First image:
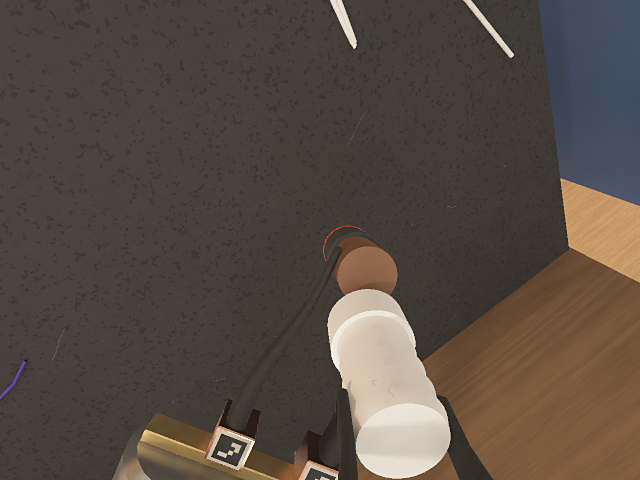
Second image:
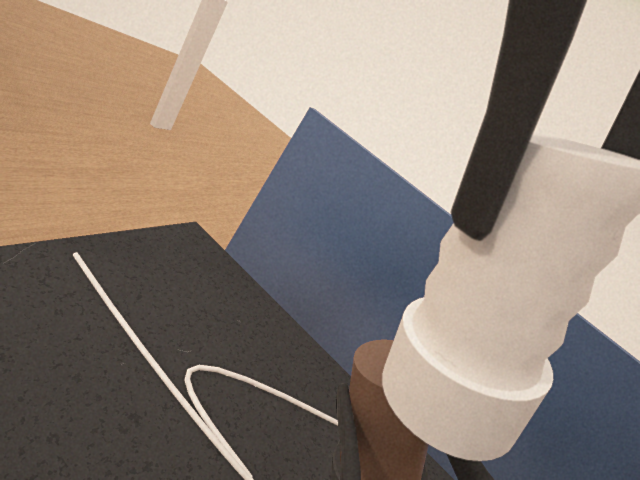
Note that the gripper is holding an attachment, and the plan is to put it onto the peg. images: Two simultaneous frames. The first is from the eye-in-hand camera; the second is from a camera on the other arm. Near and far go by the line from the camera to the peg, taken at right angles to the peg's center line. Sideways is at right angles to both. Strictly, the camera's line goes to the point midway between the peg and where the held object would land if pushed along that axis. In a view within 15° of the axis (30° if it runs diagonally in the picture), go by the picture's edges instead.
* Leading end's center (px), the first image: [365, 323]
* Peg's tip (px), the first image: [367, 276]
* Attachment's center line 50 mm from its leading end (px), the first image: [396, 421]
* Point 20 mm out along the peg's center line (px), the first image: [377, 288]
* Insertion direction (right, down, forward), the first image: [-0.04, -0.12, 0.99]
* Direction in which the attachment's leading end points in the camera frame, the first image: [-0.05, -0.31, 0.95]
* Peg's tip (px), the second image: [398, 363]
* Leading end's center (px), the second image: [446, 396]
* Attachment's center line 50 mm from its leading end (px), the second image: [549, 185]
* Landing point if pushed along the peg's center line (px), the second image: [443, 410]
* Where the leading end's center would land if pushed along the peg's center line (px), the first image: [363, 320]

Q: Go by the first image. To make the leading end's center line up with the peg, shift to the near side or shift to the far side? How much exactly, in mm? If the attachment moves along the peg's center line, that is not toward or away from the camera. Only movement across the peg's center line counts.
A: Near side, 14.9 mm

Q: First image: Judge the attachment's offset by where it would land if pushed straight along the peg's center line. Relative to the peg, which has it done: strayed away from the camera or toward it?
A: away

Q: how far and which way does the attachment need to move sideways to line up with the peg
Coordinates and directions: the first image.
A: 10.1 mm right

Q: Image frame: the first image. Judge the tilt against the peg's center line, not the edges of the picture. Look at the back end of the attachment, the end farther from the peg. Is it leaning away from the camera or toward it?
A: Away
